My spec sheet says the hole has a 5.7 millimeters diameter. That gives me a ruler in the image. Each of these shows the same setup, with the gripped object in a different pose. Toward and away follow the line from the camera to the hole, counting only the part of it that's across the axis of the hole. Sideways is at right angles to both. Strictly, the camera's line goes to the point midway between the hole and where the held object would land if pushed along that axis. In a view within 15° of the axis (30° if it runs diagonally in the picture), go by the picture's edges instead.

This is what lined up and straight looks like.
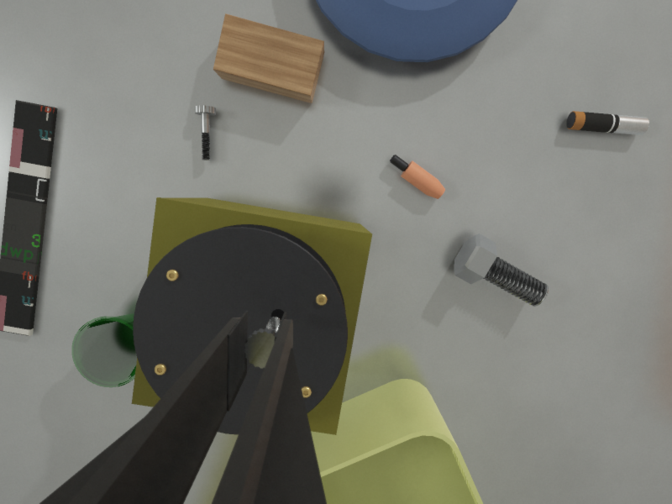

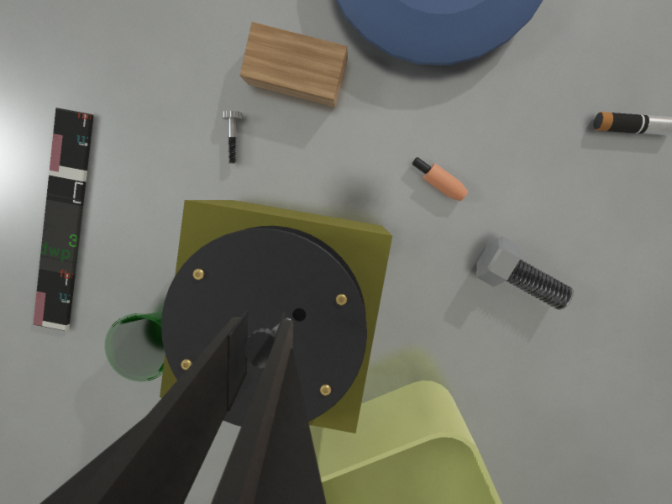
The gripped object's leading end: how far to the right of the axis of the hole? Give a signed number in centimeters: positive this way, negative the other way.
-0.3
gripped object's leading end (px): (287, 324)

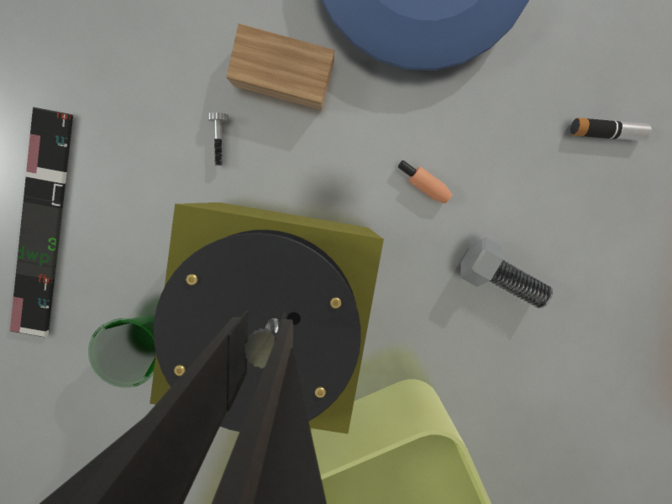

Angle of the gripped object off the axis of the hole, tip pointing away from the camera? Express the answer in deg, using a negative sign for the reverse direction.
1.5

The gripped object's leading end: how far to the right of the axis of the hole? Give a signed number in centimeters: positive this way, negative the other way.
-0.7
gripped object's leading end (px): (273, 324)

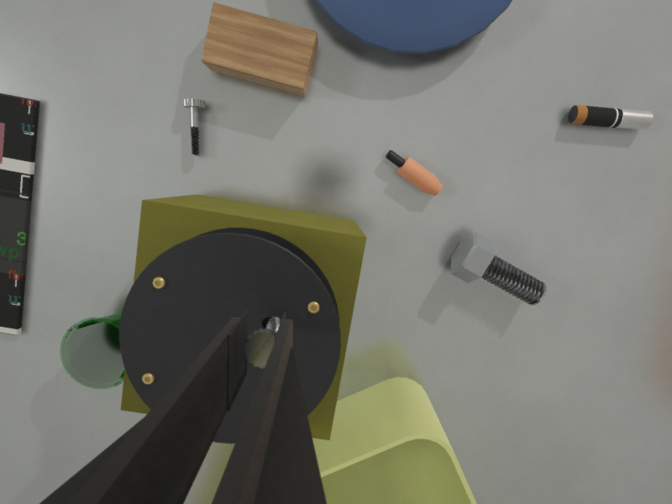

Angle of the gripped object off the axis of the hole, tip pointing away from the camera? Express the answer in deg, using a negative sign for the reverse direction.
1.9

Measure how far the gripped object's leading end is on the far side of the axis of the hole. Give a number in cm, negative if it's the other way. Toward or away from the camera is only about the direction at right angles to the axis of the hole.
-0.3

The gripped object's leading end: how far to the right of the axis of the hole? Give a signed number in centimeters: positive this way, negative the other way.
0.2
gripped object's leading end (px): (275, 322)

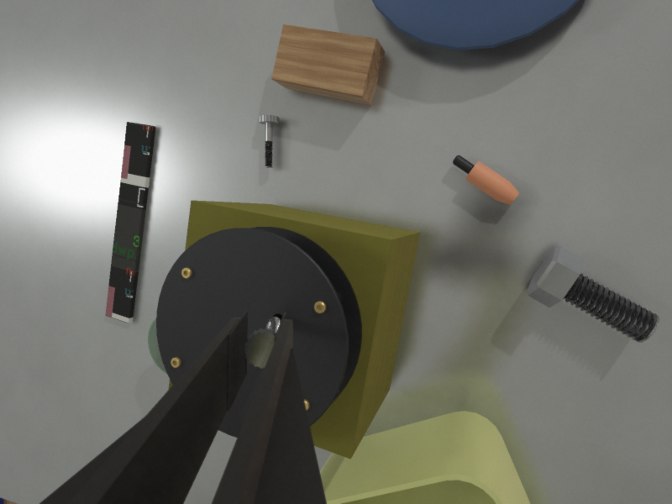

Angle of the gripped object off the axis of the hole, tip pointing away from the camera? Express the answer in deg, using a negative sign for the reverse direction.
16.5

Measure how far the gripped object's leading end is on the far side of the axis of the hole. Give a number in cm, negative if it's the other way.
0.0

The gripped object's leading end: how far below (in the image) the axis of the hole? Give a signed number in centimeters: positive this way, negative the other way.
0.0
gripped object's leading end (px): (275, 322)
